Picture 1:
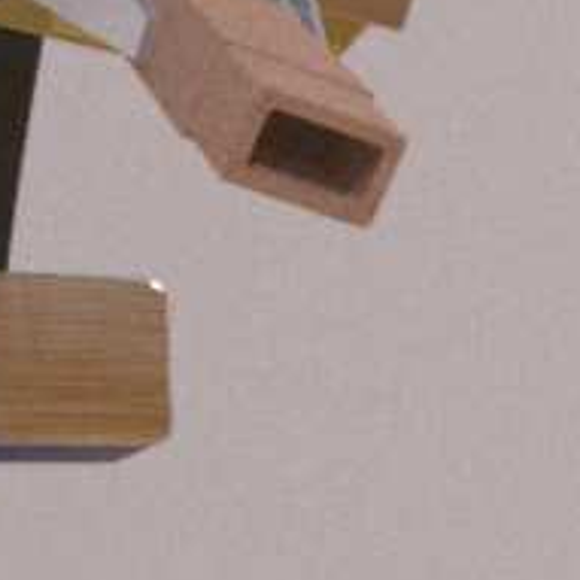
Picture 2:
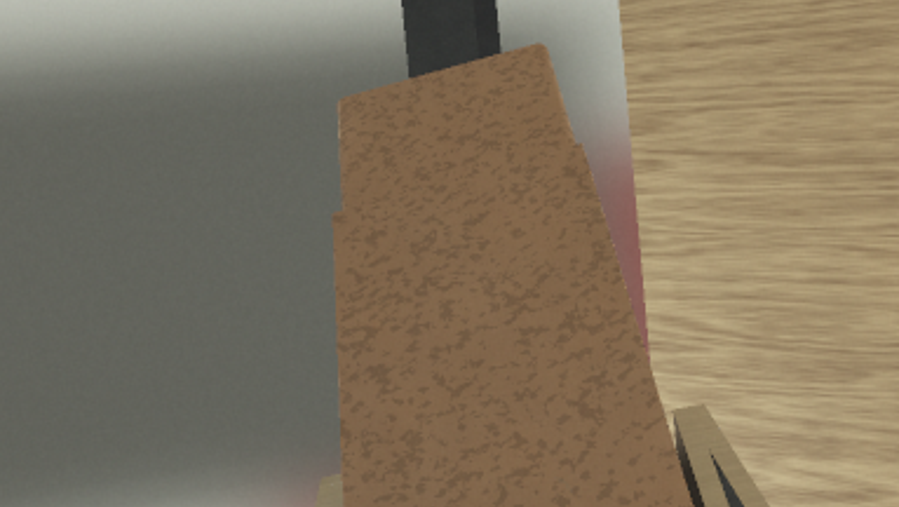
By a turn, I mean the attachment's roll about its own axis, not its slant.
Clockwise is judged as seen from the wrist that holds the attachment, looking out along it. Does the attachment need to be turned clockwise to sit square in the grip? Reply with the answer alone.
Yes
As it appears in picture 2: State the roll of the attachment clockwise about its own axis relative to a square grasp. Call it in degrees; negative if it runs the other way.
-7
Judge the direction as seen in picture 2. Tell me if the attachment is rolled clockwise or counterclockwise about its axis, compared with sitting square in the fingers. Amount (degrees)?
Counterclockwise, 7°
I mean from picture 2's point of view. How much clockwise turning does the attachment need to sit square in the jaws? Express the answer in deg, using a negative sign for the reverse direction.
7
